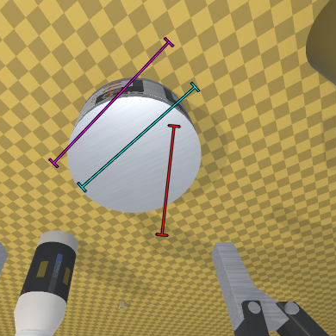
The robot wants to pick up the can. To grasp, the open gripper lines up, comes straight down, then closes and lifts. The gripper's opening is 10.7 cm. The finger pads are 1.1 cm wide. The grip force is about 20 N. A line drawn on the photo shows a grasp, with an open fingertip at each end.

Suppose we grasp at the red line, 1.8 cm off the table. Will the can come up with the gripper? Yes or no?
No
